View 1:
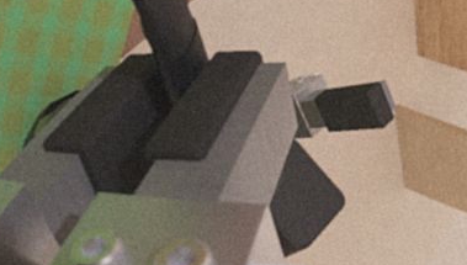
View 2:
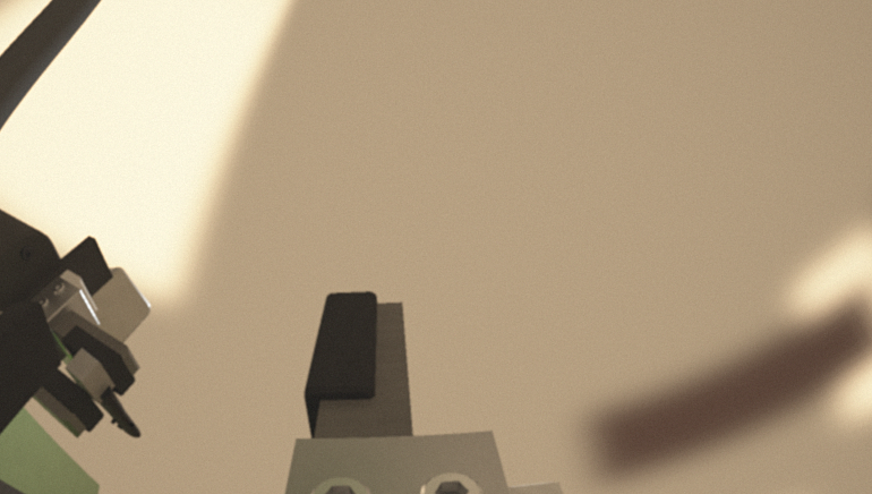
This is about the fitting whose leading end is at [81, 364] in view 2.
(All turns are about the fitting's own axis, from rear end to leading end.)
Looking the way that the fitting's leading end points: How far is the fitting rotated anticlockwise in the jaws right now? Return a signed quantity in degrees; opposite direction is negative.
-1

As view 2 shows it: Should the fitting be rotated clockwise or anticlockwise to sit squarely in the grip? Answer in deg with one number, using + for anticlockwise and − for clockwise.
-1

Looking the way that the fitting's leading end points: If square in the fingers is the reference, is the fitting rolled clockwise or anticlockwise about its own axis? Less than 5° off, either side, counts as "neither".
neither
